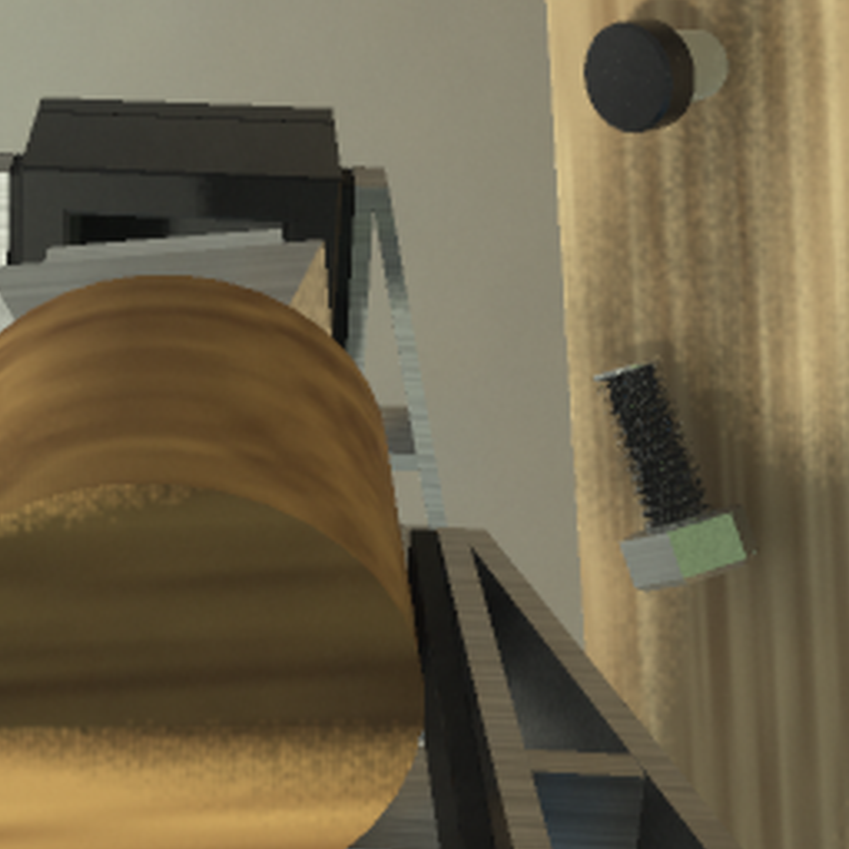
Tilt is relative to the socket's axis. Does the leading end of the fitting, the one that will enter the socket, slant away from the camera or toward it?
toward
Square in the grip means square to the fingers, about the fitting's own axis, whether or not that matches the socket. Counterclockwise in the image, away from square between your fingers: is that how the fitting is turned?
Yes
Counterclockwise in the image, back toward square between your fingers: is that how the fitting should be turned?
No
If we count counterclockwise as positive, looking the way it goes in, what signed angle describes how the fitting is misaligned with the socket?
8°
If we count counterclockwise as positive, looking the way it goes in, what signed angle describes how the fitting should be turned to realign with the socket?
-8°
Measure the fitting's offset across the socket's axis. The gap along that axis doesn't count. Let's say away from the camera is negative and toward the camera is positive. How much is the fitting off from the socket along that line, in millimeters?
+6 mm
